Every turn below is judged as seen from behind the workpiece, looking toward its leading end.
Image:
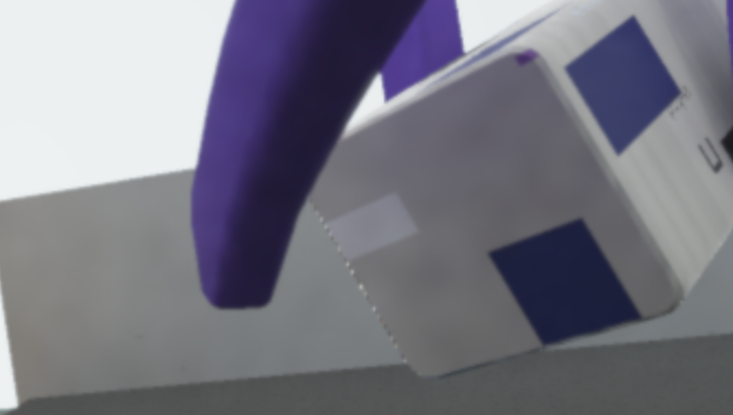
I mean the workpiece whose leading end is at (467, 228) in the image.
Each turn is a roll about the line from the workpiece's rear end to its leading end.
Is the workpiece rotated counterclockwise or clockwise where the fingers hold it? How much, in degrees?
14.3° clockwise

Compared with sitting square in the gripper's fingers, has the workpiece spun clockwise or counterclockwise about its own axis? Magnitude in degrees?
14.3° clockwise

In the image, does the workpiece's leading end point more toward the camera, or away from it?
Toward
